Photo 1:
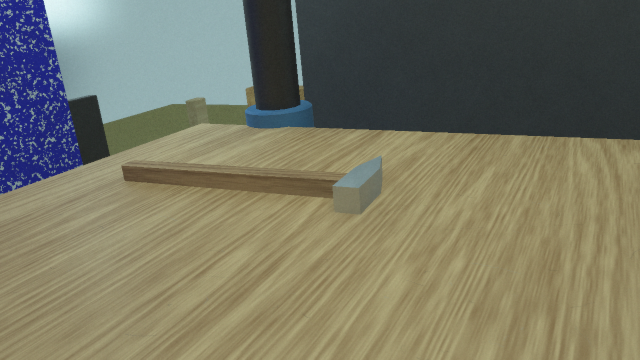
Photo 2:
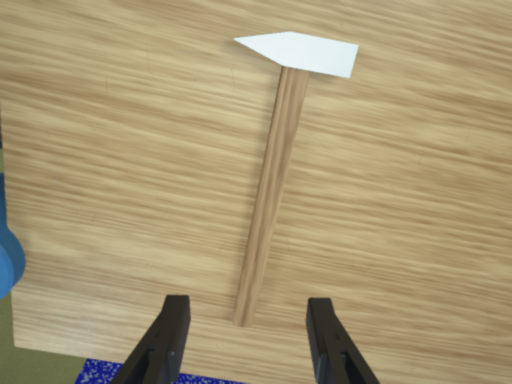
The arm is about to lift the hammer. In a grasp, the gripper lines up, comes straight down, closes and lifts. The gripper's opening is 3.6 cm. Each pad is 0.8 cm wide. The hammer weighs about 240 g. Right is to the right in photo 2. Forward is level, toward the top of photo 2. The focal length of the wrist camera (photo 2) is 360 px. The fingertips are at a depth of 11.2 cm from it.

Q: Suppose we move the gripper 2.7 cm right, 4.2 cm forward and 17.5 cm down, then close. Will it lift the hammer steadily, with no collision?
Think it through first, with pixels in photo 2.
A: Open fingertips: (264, 84) and (315, 86)
Their height above the table: 0.5 cm
Way in: clear.
The fingers overlap it by 1.0 cm from their tips.
Width at the pads: 1.9 cm
Once gripped, the pads press on it about 5° from head-on.
Weight: about 240 g
Center of mass: (296, 82), 0.4 cm horizontally from the middle of where it's gripped
The pads can hold that.
Answer: Yes

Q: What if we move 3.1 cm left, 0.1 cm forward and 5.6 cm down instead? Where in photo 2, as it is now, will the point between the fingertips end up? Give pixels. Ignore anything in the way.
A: (181, 217)

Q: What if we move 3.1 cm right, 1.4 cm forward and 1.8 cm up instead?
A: (369, 315)

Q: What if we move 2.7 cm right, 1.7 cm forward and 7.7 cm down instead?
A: (307, 168)

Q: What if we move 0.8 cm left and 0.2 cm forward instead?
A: (223, 302)
